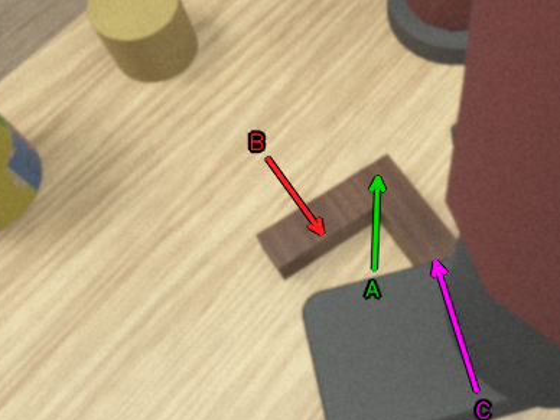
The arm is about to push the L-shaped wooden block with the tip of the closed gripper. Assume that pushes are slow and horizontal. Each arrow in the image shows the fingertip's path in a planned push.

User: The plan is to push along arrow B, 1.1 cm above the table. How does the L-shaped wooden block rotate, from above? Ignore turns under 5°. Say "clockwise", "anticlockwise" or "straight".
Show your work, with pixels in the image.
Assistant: The push goes from [268, 158] to [321, 232].
In the image, it goes mostly down.
The center of mass is at [380, 232].
The push's line passes left of the center of mass.
Pushing down, left of the center of mass, turns it counterclockwise.
Answer: anticlockwise
